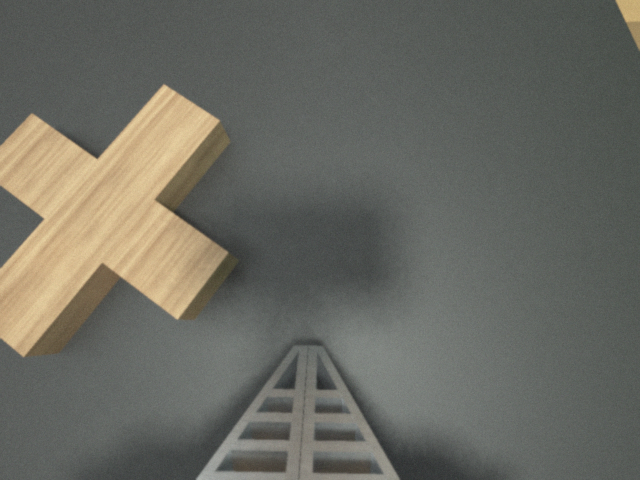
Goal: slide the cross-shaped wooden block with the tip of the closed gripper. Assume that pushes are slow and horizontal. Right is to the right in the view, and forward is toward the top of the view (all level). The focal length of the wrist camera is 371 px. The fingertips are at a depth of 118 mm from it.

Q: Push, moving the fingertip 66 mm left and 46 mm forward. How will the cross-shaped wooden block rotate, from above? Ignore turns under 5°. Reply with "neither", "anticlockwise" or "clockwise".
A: neither

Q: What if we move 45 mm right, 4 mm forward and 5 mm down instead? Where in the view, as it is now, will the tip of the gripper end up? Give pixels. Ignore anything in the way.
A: (444, 342)

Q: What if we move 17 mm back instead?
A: (308, 416)

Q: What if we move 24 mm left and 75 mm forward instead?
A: (243, 142)

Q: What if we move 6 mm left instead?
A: (289, 356)
